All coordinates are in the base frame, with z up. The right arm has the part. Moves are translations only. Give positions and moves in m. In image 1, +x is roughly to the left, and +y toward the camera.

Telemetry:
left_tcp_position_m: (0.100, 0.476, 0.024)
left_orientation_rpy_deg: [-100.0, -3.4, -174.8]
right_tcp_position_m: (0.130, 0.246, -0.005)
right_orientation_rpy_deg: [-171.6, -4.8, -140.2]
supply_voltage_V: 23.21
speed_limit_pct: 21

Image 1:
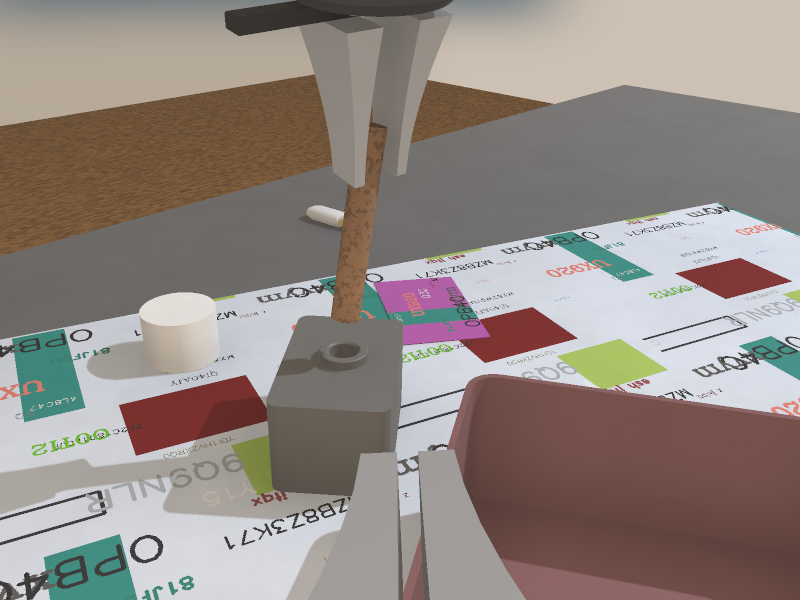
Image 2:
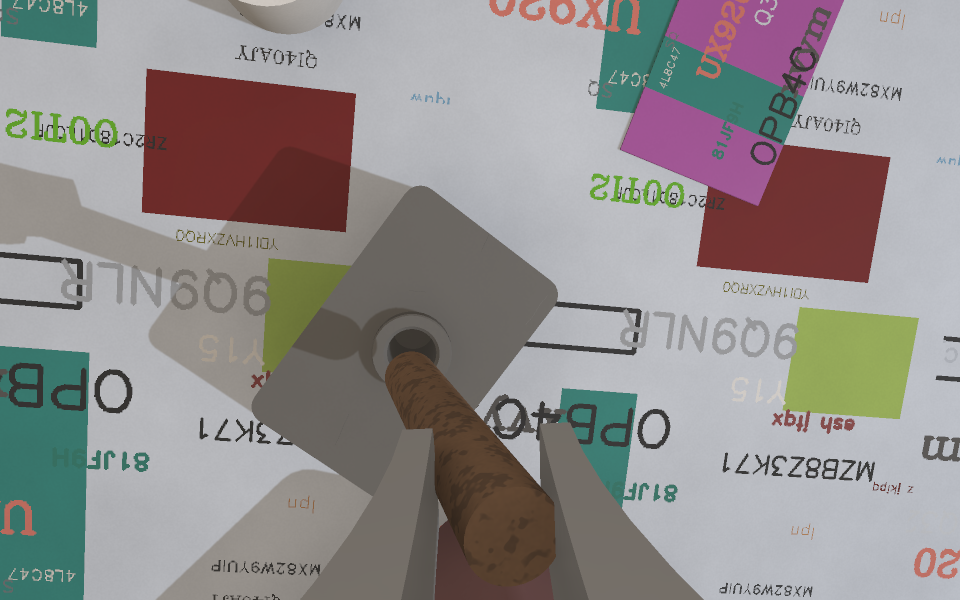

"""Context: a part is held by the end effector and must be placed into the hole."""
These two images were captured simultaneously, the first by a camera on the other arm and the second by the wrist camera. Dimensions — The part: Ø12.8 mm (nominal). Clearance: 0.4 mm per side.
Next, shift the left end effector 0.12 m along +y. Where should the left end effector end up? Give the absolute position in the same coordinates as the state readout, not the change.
(0.100, 0.596, 0.024)

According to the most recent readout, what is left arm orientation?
[-100.0, -3.4, -174.8]
